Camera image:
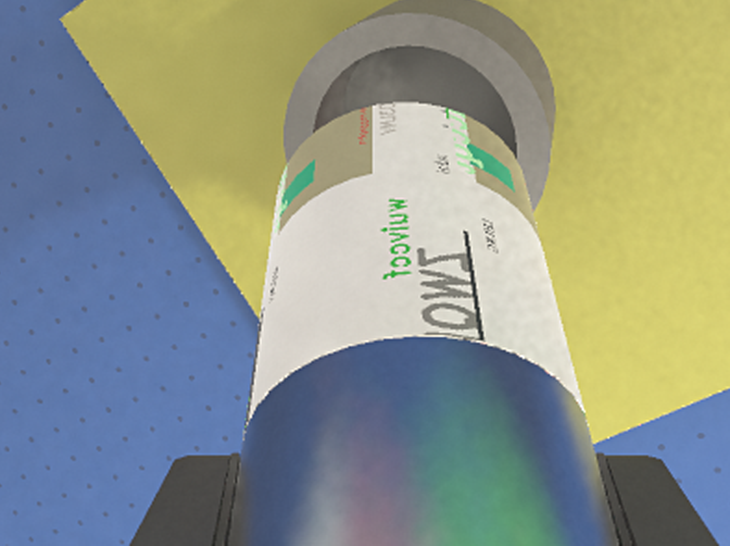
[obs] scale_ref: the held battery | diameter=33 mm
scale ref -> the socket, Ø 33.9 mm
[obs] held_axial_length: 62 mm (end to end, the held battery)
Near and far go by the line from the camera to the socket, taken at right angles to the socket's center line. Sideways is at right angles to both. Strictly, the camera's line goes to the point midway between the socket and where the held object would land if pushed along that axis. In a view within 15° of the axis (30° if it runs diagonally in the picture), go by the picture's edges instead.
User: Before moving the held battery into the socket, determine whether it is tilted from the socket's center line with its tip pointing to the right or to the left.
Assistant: left

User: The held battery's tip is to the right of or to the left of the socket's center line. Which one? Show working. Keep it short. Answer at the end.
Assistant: Tip at [401, 207], socket at [412, 147]
Gap along the axis ≈ 28.2 mm
Pushed straight in, it lands at [435, 147]
Its miss has a component of 19.8 px to the right
Scale that way ≈ 6.15 px/mm
Offset = 19.8 / 6.15 = 3.2 mm
So: right

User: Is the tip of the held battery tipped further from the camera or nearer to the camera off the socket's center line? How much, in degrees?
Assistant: 10 deg nearer

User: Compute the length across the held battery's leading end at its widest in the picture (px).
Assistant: 249

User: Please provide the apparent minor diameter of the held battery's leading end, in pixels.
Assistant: 197

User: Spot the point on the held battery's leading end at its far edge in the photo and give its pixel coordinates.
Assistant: [343, 288]

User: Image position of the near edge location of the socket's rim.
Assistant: [464, 61]

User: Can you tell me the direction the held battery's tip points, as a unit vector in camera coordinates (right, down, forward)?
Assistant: [0.00, -0.52, 0.85]
